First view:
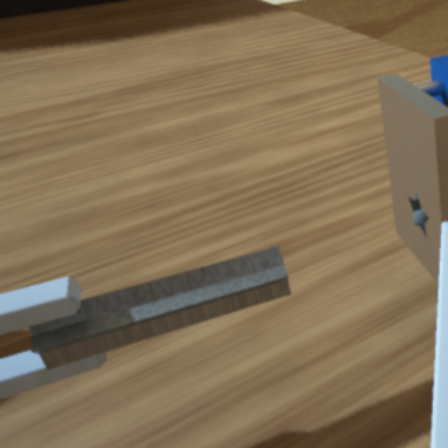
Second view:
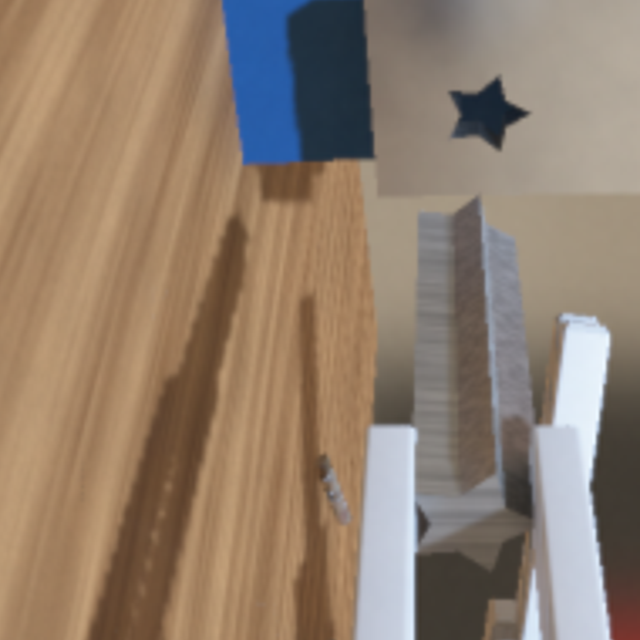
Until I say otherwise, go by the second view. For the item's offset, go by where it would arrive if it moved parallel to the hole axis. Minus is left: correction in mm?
4.2 mm
